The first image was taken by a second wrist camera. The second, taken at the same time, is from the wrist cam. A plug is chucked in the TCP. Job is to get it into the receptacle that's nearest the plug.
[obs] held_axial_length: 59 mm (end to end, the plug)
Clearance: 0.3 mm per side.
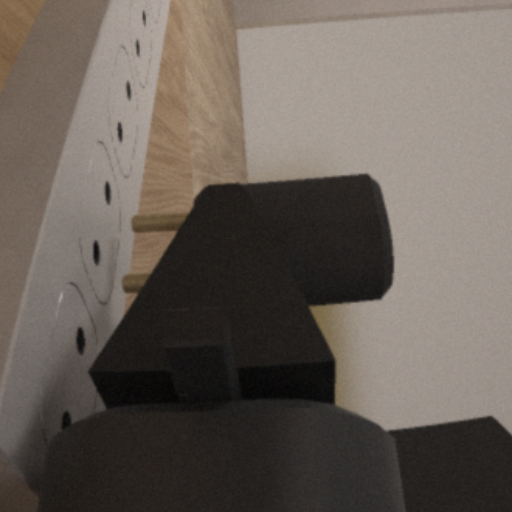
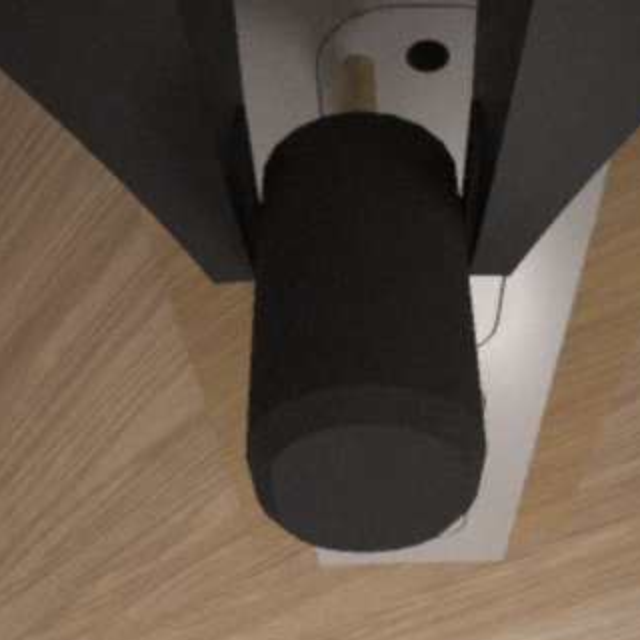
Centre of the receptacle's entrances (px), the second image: [426, 109]

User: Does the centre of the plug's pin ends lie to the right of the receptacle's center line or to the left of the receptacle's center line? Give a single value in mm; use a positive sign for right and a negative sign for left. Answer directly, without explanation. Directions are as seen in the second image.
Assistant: -9.2
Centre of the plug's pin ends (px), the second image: [358, 120]
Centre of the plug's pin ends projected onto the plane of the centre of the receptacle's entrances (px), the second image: [358, 102]
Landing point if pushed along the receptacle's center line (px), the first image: [110, 253]
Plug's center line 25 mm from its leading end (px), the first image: [234, 246]
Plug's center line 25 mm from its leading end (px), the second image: [361, 245]
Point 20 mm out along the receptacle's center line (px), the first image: [189, 217]
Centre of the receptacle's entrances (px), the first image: [102, 221]
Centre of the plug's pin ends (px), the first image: [128, 252]

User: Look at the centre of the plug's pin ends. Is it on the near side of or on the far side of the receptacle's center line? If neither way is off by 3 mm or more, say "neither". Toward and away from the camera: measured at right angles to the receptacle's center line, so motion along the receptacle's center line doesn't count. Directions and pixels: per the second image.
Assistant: neither

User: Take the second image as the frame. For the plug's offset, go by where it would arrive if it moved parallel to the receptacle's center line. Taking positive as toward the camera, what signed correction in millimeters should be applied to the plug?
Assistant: -2.0 mm
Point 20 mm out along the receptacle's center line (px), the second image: [435, 201]

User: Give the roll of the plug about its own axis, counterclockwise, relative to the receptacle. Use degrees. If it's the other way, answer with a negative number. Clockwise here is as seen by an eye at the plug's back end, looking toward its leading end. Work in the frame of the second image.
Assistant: -1

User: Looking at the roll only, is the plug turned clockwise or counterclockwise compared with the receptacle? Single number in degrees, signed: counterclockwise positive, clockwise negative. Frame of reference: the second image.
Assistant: -1
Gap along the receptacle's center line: 4.3 mm

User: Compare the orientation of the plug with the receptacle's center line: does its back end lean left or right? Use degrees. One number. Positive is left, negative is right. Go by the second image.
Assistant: 0
